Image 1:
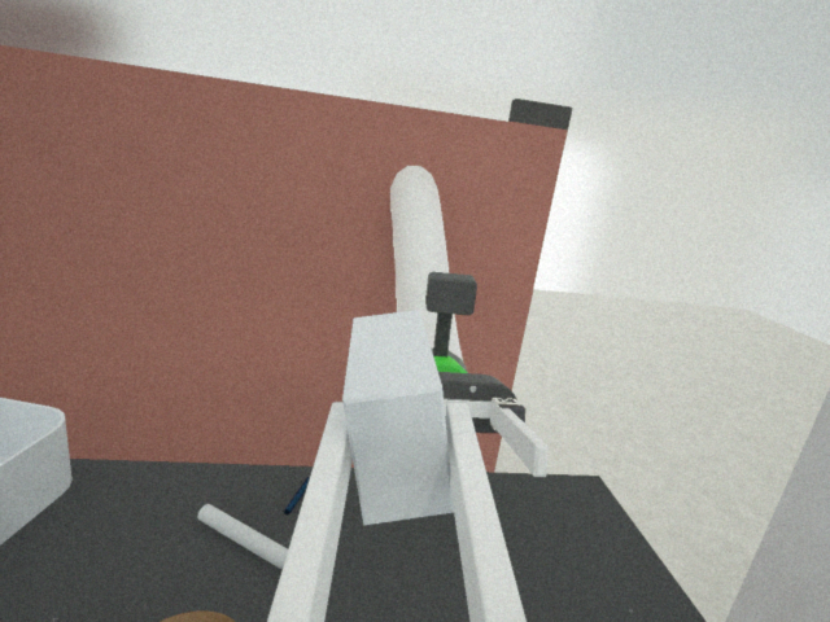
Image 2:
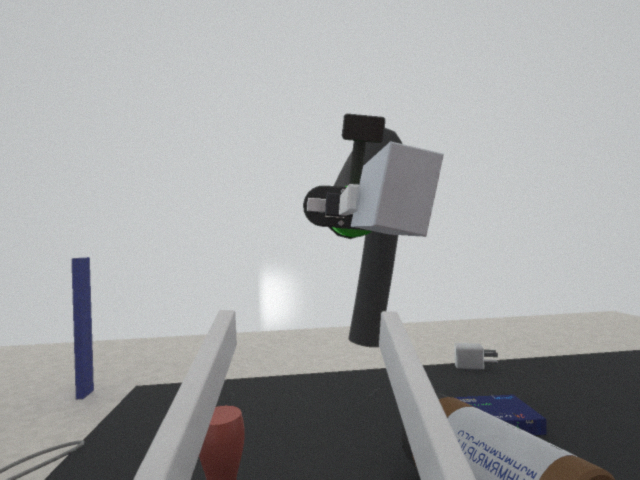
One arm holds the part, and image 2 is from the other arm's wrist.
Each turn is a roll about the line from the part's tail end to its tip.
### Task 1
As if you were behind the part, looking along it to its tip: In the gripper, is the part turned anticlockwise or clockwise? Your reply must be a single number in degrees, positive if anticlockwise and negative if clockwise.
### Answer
7.3
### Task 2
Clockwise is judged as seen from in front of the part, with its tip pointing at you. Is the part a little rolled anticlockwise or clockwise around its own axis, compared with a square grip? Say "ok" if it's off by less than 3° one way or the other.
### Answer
Clockwise
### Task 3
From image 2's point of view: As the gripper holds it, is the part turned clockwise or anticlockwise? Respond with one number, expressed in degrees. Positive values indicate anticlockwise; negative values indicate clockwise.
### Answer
-7.3
